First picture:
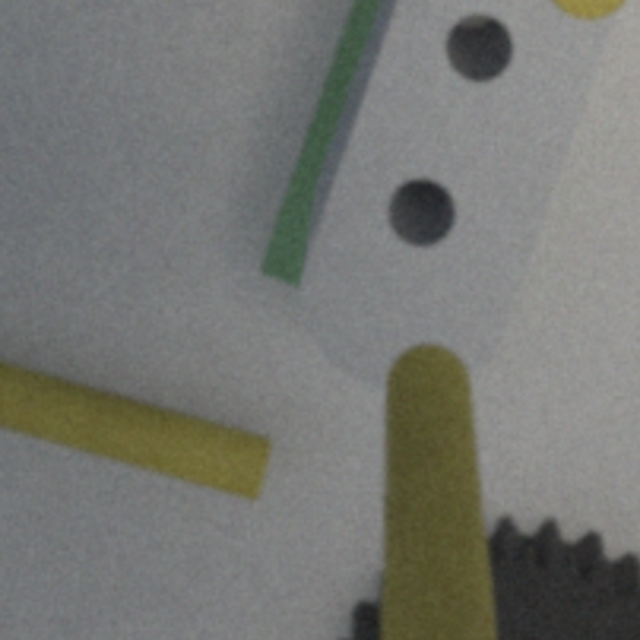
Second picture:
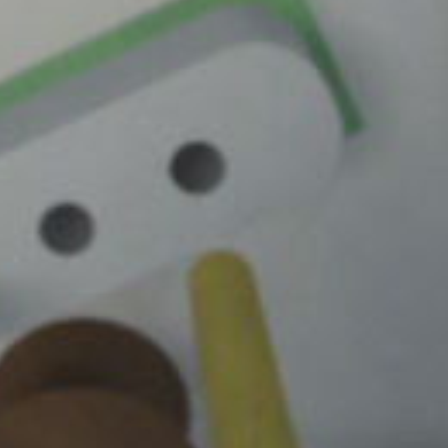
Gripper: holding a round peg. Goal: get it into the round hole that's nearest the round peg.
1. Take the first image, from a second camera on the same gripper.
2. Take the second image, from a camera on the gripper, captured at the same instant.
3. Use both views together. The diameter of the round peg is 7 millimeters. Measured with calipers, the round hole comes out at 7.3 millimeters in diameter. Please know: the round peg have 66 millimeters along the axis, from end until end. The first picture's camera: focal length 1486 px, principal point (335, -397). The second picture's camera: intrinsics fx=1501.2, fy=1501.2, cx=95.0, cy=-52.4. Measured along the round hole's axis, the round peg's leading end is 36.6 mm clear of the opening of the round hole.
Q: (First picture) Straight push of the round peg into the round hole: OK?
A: Yes. It's lined up and straight, so slide it straight in.
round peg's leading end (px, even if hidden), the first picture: (428, 384)
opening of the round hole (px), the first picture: (421, 212)
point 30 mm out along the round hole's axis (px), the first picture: (427, 346)
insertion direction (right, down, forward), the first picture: [0.04, 0.02, 1.00]
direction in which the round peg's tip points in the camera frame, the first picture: [0.04, 0.02, 1.00]
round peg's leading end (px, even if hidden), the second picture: (220, 279)
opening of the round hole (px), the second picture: (197, 168)
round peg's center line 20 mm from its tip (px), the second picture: (237, 365)
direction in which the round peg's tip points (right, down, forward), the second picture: [0.00, -0.17, 0.99]
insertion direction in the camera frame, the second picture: [0.00, -0.17, 0.99]
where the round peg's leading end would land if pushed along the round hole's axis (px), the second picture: (197, 168)
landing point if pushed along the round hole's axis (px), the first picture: (421, 212)

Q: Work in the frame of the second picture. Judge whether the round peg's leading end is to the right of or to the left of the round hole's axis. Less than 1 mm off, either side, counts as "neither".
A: neither
